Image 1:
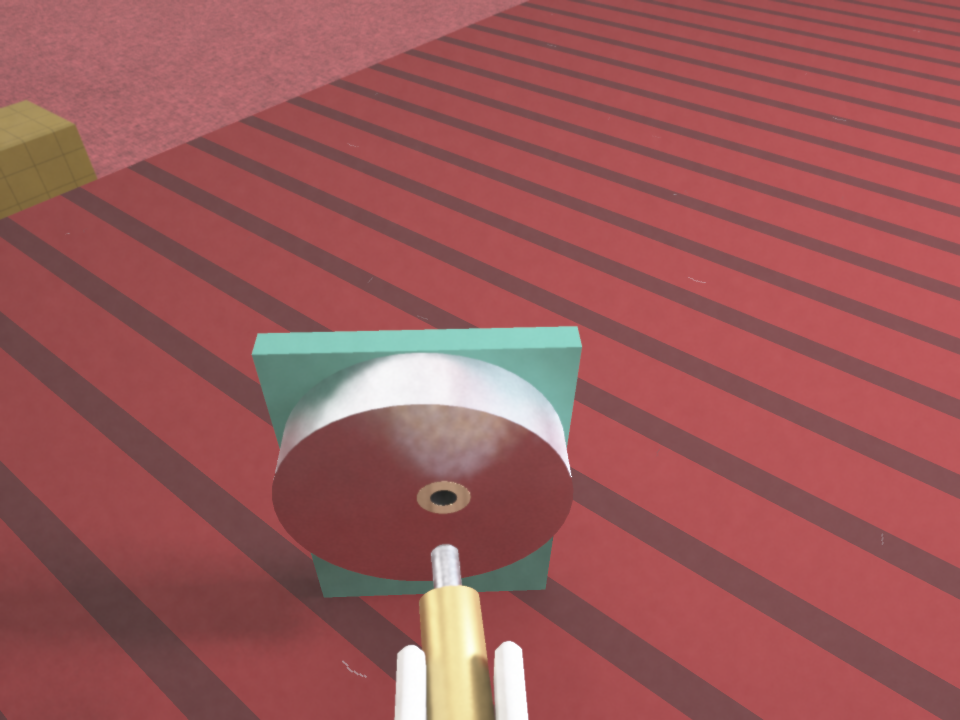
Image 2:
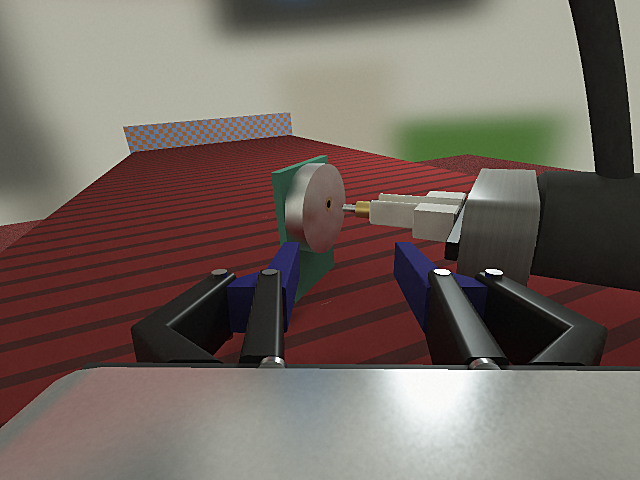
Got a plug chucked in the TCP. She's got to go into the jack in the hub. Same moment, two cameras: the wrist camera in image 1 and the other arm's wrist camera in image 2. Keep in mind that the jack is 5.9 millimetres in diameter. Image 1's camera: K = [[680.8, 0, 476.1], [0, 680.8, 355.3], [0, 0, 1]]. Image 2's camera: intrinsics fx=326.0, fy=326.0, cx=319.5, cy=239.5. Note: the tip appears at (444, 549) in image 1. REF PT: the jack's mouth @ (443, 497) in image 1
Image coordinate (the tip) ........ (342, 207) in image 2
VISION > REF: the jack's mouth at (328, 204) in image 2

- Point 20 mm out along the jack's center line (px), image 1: (444, 584)
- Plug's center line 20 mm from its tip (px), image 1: (453, 646)
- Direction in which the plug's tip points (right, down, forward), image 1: [-0.12, -0.69, 0.71]
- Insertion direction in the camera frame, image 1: [-0.04, -0.68, 0.73]
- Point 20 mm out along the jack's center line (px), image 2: (353, 206)
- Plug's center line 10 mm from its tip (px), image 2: (356, 209)
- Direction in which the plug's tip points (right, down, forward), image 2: [-0.91, -0.12, 0.40]
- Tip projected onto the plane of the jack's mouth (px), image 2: (328, 206)
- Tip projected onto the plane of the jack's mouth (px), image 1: (443, 502)
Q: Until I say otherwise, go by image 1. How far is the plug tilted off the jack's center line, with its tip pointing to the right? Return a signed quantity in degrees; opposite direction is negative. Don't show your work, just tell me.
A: -5
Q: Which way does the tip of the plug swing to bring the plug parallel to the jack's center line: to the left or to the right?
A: Right
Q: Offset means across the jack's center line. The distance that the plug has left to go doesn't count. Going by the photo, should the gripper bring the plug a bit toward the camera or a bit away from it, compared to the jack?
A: A bit toward the camera, 1.8 mm.
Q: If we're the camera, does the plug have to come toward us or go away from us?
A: toward us
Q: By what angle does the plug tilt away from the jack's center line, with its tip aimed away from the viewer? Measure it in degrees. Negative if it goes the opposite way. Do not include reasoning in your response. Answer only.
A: -1
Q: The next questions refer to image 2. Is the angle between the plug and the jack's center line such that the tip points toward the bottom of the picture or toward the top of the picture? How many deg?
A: 0°
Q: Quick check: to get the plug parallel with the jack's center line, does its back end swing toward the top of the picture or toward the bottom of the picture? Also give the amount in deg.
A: 0°
